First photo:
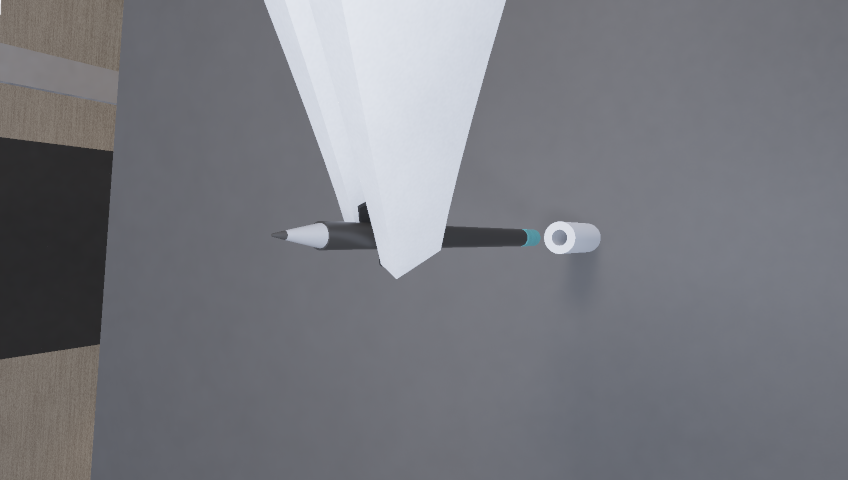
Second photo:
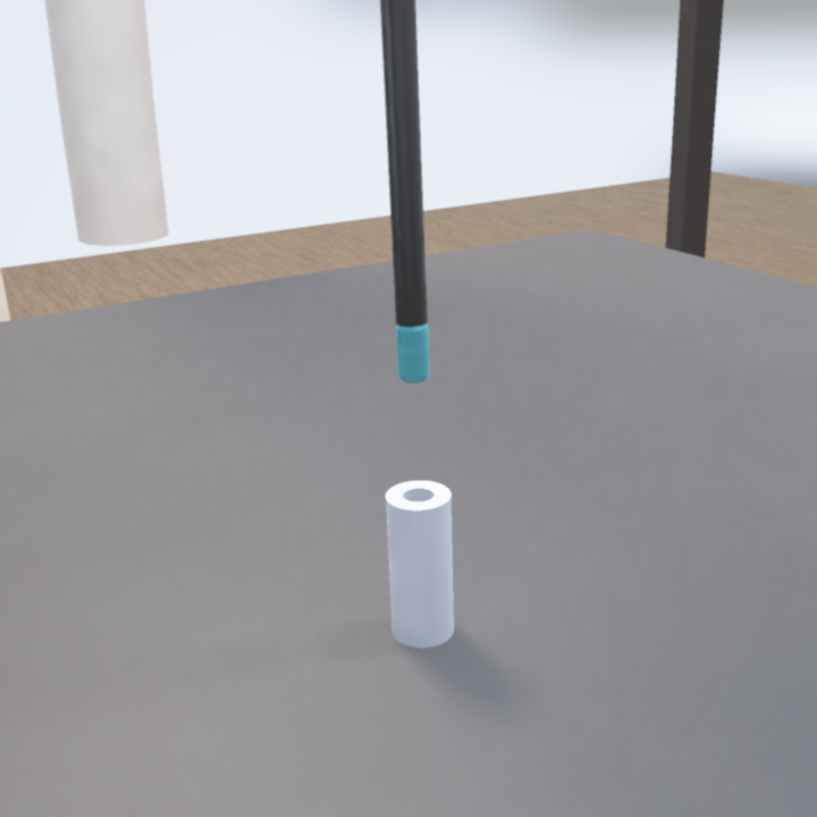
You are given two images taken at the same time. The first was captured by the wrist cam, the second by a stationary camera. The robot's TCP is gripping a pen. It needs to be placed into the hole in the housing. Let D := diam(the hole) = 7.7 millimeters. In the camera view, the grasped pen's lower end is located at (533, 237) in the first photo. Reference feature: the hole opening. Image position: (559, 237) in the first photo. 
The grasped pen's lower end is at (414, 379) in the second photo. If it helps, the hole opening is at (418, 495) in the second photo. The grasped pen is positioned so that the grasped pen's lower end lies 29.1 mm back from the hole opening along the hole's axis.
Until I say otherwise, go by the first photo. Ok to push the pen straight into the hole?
Yes. It's lined up and straight, so guide it straight in.
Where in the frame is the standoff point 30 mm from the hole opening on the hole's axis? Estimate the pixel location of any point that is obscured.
(532, 237)
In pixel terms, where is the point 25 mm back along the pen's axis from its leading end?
(506, 237)
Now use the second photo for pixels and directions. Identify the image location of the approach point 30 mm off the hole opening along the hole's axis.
(414, 375)
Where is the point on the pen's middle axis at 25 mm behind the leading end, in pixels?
(409, 271)
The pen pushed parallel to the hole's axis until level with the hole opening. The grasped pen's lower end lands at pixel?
(418, 495)
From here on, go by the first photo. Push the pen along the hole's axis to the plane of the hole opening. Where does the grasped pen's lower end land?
(559, 237)
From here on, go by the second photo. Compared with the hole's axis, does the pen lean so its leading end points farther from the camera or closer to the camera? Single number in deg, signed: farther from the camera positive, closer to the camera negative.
0
